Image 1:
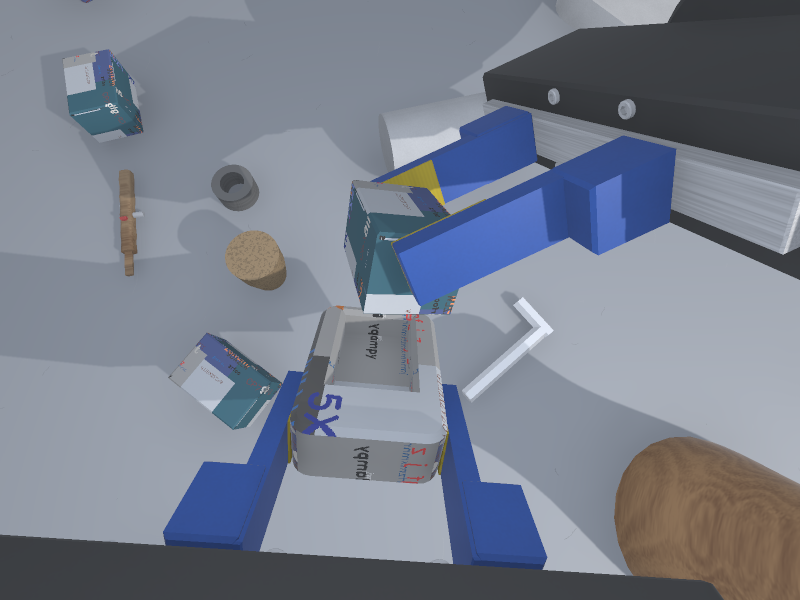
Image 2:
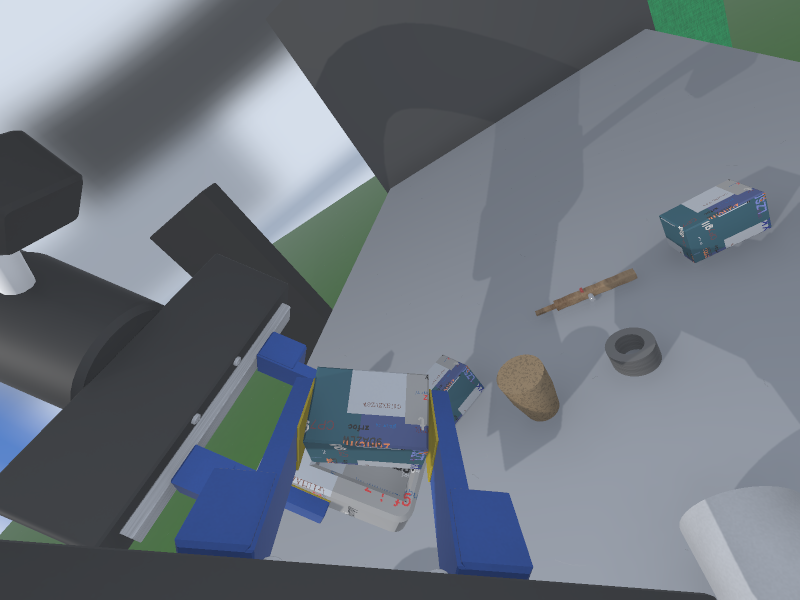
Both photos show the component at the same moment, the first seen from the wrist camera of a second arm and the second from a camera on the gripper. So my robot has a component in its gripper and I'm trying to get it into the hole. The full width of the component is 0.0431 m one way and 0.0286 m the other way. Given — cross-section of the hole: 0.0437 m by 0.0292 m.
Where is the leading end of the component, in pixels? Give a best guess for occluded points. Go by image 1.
(391, 279)
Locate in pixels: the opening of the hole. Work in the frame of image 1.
(375, 344)
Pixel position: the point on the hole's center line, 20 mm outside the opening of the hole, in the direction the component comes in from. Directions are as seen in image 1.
(380, 302)
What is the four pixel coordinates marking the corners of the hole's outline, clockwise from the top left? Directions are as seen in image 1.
(345, 311), (411, 317), (414, 387), (330, 380)
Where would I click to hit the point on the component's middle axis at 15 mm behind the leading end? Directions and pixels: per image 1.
(399, 240)
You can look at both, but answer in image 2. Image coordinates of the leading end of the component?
(370, 430)
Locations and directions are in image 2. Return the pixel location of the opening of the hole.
(369, 449)
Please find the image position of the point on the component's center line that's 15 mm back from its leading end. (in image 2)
(369, 417)
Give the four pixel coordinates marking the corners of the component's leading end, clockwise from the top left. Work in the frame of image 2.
(325, 395), (420, 402), (418, 467), (314, 460)
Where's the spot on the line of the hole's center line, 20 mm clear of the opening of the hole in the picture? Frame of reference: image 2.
(372, 432)
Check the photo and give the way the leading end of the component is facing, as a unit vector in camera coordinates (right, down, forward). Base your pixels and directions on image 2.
[-0.05, 0.60, 0.80]
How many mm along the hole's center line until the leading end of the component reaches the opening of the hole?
30.4 mm
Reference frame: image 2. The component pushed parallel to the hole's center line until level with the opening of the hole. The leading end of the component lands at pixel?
(366, 455)
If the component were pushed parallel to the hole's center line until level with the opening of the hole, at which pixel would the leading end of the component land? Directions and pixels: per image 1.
(384, 346)
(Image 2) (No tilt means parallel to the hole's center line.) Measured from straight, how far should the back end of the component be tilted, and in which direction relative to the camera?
4°, away from the camera
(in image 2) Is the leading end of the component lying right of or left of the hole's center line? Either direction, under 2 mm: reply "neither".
neither
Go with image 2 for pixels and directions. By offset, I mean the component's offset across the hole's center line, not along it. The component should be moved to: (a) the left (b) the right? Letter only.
b
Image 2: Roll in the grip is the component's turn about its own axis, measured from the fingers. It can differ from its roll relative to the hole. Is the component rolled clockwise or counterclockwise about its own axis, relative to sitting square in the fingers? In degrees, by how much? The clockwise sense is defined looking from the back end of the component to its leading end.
0°
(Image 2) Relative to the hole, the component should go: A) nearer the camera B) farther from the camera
B
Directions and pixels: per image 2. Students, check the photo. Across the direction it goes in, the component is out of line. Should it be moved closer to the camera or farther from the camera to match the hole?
Farther
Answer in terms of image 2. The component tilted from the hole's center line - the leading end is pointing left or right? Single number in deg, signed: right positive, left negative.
3
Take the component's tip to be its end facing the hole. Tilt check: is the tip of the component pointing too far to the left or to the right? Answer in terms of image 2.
right
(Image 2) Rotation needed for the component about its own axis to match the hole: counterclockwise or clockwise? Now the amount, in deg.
15° clockwise
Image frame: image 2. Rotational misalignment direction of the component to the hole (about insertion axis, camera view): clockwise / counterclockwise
counterclockwise
